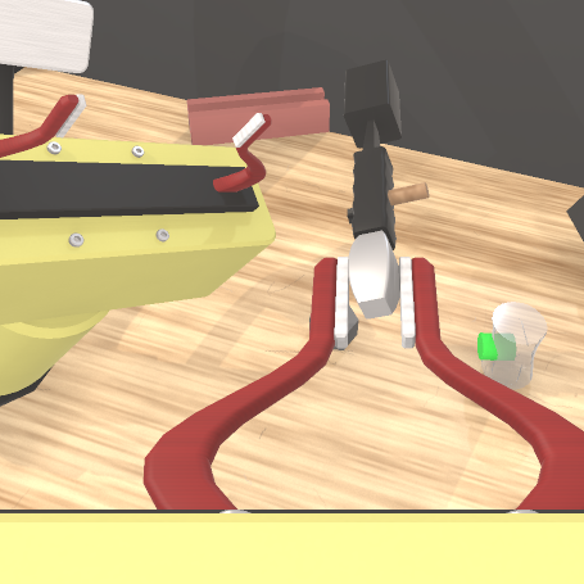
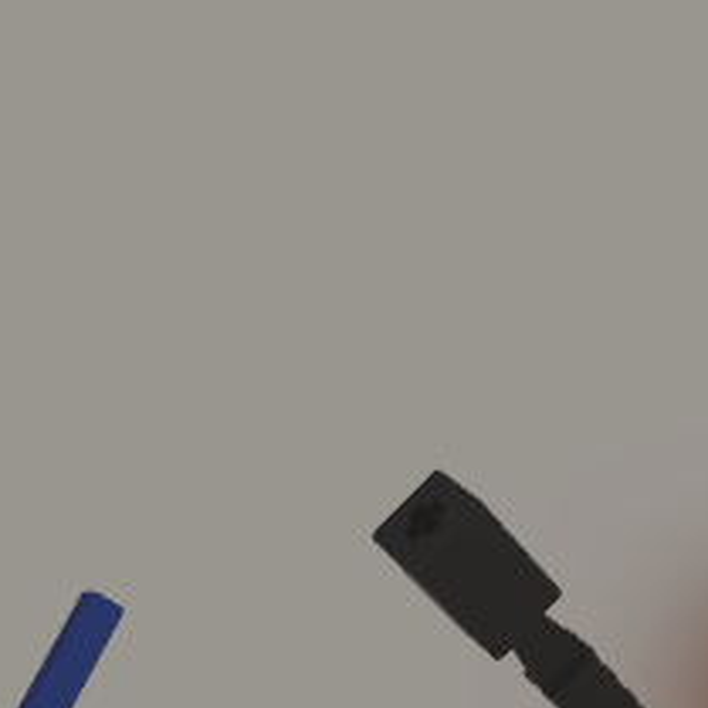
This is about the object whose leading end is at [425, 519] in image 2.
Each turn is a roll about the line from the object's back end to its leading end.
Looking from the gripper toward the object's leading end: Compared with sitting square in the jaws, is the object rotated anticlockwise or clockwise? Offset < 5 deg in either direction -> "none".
anticlockwise
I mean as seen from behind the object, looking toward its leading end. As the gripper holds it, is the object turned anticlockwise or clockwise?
anticlockwise
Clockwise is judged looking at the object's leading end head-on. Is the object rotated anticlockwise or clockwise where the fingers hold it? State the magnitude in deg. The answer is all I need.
clockwise, 17 deg
